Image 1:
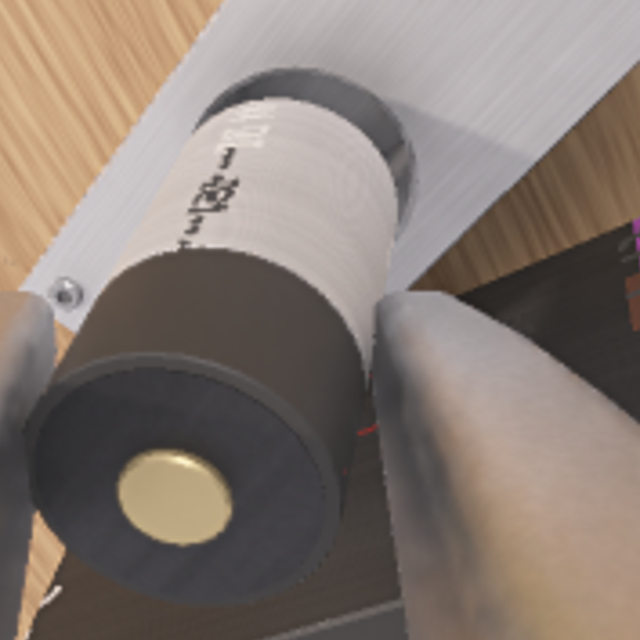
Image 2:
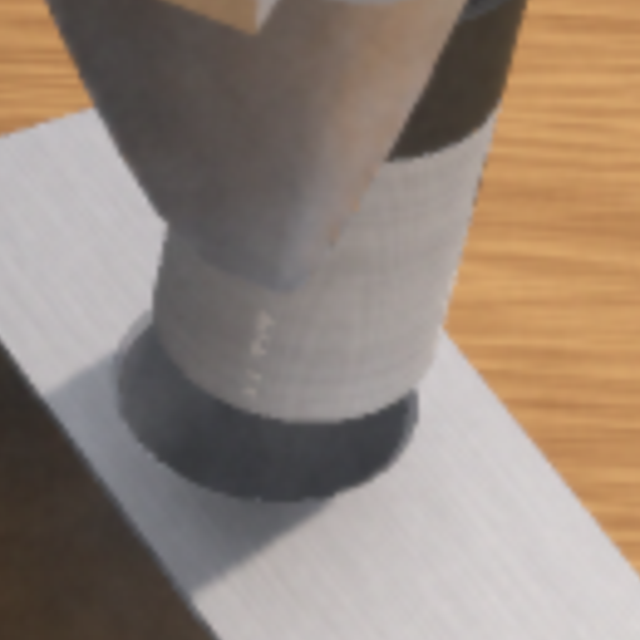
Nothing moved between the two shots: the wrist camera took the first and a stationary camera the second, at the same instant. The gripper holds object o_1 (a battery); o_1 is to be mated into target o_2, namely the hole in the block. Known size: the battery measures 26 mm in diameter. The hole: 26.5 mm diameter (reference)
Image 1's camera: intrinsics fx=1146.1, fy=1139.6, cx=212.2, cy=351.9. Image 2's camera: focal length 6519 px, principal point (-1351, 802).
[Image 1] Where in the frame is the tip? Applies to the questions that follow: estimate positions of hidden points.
(282, 206)
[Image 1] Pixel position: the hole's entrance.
(299, 180)
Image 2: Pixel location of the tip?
(294, 321)
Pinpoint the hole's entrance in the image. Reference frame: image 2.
(264, 390)
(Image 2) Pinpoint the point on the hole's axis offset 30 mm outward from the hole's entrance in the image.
(317, 161)
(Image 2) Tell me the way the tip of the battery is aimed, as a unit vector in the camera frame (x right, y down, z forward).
[0.03, 0.63, 0.77]
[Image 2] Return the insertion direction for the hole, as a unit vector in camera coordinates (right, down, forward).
[0.03, 0.63, 0.77]
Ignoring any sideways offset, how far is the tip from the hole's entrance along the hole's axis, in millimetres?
9 mm
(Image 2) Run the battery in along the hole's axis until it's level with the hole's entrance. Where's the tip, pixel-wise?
(278, 391)
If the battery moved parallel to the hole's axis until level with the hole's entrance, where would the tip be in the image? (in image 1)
(295, 171)
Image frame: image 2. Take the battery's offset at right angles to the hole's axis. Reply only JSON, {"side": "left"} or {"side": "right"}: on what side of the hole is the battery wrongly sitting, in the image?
{"side": "right"}
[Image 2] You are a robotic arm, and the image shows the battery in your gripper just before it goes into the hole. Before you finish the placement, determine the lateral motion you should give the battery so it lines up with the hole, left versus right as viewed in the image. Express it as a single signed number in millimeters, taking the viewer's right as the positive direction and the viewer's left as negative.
-1 mm
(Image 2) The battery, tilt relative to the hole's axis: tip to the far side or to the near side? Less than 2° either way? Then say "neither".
neither
